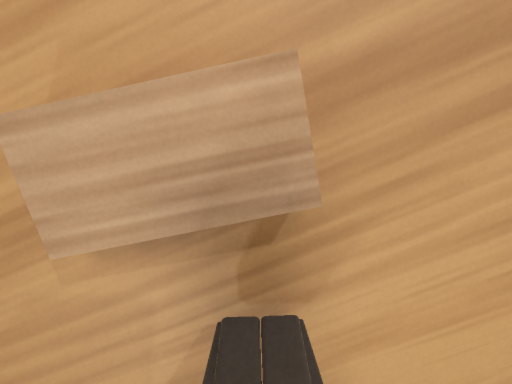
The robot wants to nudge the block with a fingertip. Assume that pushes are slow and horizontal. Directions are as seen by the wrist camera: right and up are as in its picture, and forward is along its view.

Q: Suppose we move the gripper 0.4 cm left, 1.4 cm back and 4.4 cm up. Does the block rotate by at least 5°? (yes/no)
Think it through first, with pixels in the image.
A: The push goes from (260, 338) to (243, 138).
In the image, it goes mostly up.
The center of mass is at (173, 153).
The push's line passes right of the center of mass.
Pushing up, right of the center of mass, turns it counterclockwise.
Answer: yes
